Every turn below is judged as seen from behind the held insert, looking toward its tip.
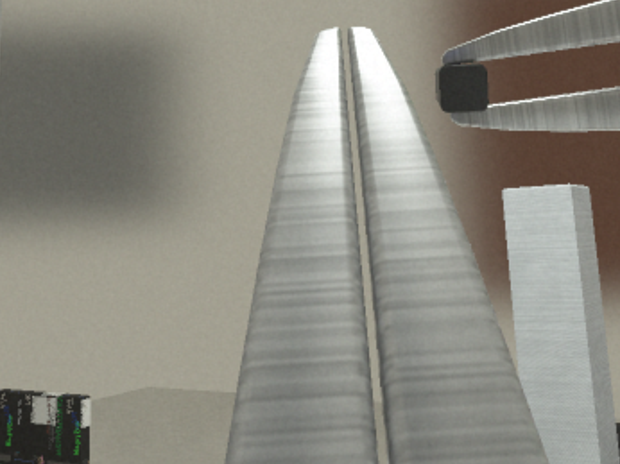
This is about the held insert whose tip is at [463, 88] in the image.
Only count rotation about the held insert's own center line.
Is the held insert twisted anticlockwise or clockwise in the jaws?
anticlockwise
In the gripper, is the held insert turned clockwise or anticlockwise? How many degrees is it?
anticlockwise, 5°
